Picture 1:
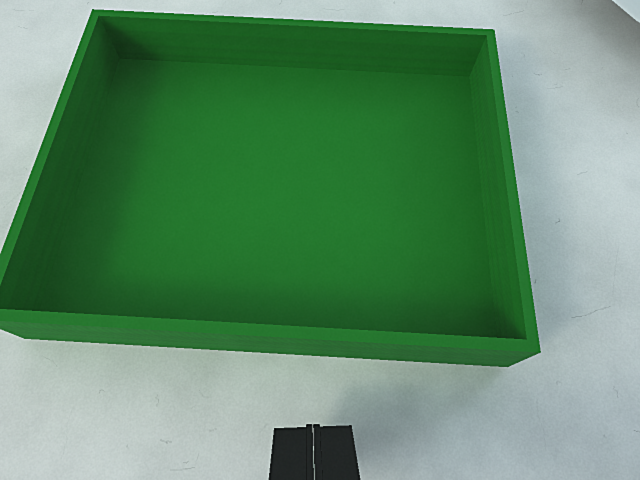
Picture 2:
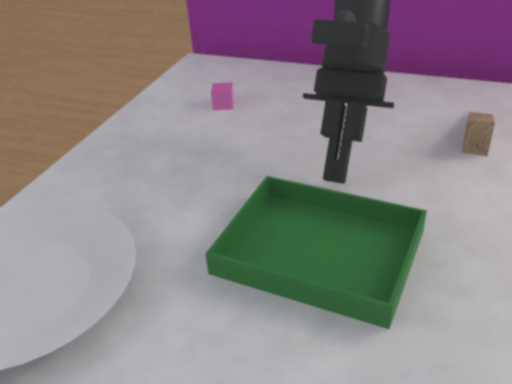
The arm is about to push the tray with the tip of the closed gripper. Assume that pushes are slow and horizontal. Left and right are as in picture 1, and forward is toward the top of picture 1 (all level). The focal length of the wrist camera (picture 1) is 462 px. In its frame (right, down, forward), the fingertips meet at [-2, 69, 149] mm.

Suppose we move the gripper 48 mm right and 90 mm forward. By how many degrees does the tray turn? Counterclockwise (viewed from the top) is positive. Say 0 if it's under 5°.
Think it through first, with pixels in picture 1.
The push goes from [313, 453] to [432, 209].
In picture 1, it goes mostly up.
The center of mass is at [280, 178]. Projected to the push's height, it's at [279, 170].
The push's line passes right of the center of mass.
Pushing up, right of the center of mass, turns it counterclockwise.
Answer: 30

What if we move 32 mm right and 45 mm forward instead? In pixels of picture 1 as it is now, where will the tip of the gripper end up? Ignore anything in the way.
[402, 317]

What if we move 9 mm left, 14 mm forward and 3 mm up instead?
[285, 407]
